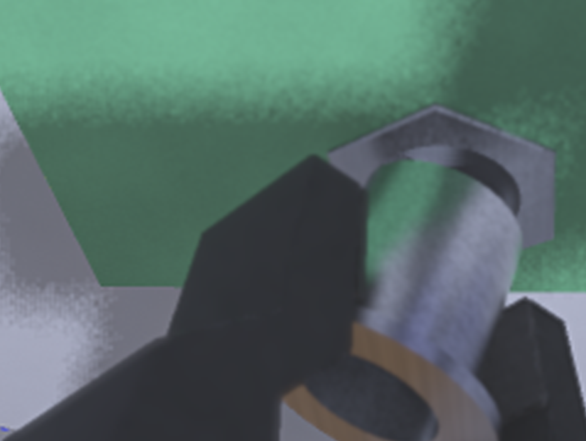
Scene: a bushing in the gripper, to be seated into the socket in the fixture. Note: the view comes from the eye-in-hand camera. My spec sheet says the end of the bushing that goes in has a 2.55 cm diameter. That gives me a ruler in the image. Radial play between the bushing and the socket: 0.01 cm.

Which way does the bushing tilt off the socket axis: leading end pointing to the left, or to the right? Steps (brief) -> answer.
Leading end at (440, 220)
20 mm back along its center line: (390, 339)
If it were straight, that would be at (435, 346)
The difference has a component of 45.9 px to the left
At about 7.57 px/mm, that's 45.9 / 7.57 = 6.1 mm
Its rear end leans asin(6.1 / 20) = 18° that way, so its leading end points to the right
=> right

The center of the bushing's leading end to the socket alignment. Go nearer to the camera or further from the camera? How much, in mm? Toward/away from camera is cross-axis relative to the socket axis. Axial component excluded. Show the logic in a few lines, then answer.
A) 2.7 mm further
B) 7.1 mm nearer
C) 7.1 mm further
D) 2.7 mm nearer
Leading end at (440, 220), socket at (443, 199)
Gap along the axis ≈ 9.8 mm
Pushed straight in, it lands at (442, 170)
Its miss has a component of 28.8 px nearer to the camera
Scale that way ≈ 4.04 px/mm
Offset = 28.8 / 4.04 = 7.1 mm
=> C
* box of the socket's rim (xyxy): [367, 146, 520, 246]
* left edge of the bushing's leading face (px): (364, 195)
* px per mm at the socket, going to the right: 6.0
